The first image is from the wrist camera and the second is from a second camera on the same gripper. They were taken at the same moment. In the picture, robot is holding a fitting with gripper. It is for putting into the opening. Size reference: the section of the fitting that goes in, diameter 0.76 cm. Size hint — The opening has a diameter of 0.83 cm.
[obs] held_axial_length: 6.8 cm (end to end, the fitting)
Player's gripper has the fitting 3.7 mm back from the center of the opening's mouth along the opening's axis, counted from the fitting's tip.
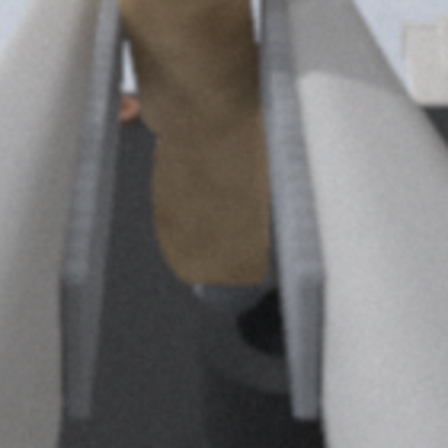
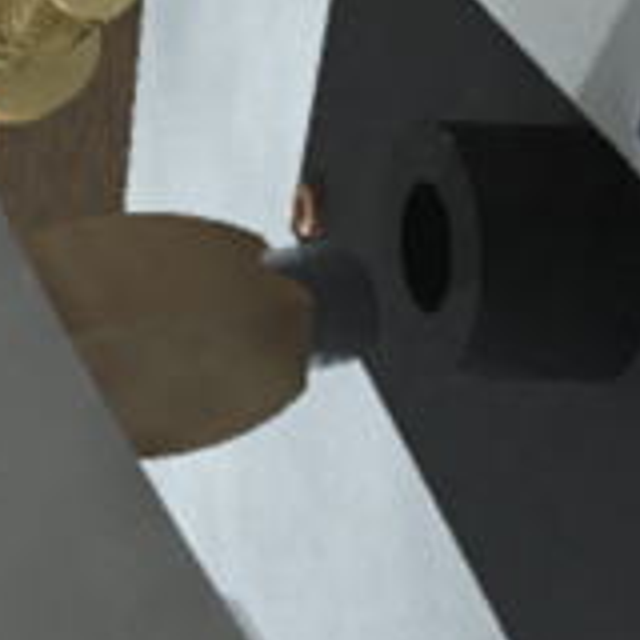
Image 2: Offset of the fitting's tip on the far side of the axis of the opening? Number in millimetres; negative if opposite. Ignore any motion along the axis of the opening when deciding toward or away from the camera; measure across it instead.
+2.5

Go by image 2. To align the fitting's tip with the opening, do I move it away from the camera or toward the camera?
toward

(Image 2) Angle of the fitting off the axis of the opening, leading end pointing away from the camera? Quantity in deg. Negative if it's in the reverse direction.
+6.0

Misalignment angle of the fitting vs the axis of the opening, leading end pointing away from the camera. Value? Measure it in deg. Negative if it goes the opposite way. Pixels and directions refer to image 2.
+6.0

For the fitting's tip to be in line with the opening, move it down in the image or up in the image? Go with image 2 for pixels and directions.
up
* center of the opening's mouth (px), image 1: [278, 321]
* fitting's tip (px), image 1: [234, 285]
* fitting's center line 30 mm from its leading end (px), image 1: [194, 51]
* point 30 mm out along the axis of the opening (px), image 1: [271, 53]
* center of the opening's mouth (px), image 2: [425, 246]
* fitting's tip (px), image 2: [356, 299]
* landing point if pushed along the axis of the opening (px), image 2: [412, 301]
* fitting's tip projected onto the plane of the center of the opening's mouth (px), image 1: [235, 316]

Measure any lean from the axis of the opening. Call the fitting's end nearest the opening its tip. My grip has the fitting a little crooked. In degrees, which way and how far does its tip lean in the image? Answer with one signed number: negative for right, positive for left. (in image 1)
-5.0°

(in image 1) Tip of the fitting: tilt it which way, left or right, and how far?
5.0° to the left

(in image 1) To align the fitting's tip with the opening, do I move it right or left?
right

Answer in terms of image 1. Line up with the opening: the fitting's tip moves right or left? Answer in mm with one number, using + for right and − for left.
+4.2
